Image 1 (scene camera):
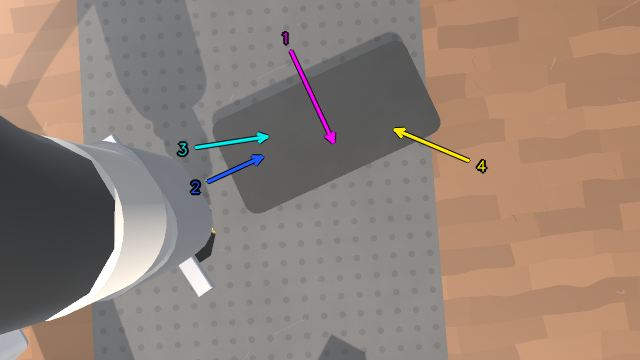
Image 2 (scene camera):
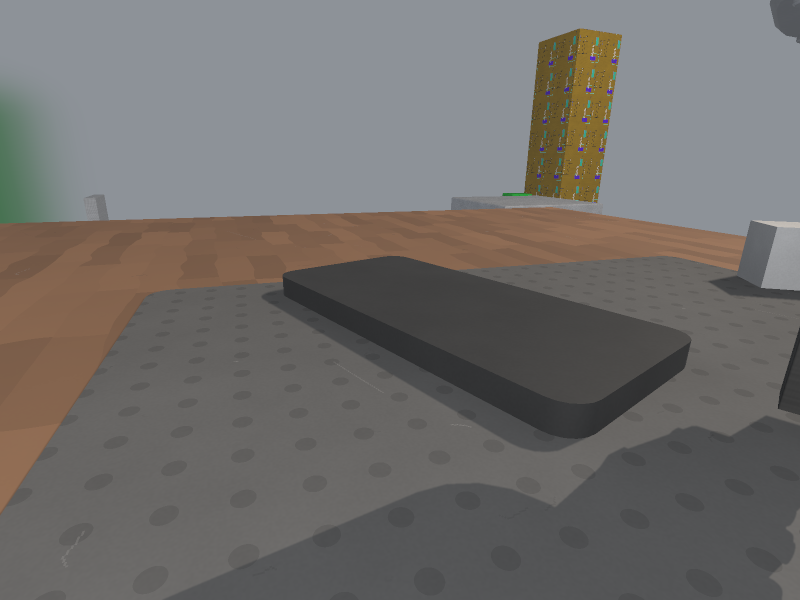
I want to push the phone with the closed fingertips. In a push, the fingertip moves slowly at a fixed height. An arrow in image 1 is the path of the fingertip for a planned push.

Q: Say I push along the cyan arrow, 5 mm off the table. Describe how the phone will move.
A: It slides along with almost no turn.
